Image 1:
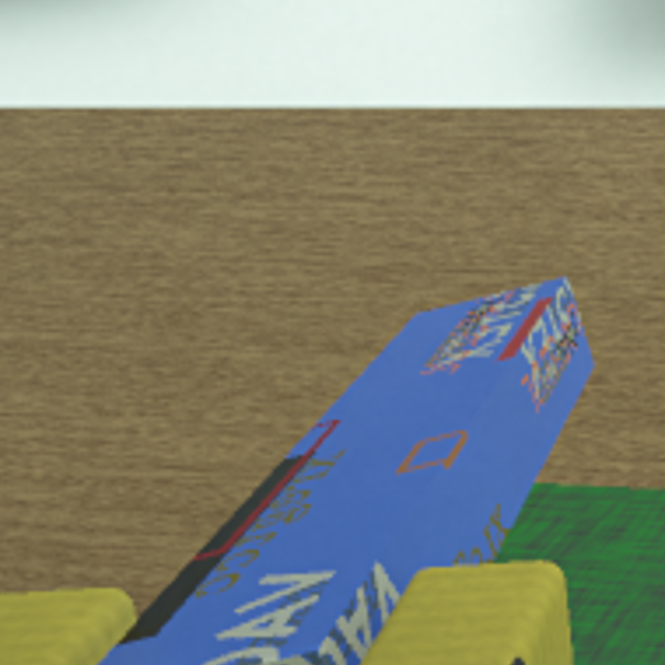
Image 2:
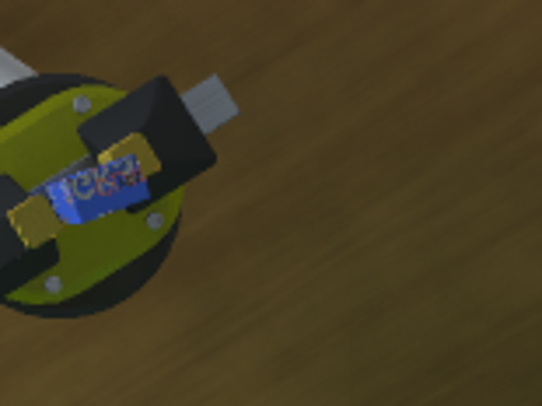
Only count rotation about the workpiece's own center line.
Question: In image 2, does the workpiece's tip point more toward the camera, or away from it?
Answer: Toward
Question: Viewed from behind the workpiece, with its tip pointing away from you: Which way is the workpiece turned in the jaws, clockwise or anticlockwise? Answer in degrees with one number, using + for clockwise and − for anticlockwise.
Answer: -11.3
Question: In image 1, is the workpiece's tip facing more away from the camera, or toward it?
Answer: Away
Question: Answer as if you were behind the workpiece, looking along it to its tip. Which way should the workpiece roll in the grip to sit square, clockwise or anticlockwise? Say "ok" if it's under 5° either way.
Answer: Clockwise
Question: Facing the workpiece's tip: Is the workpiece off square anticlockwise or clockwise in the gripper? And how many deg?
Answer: Clockwise, 11.3°
